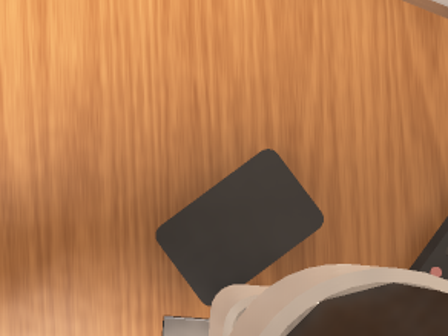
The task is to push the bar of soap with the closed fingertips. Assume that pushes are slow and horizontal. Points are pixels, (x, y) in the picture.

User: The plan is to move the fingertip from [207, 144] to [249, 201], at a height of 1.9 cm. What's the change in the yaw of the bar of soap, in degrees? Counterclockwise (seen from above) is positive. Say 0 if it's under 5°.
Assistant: -23
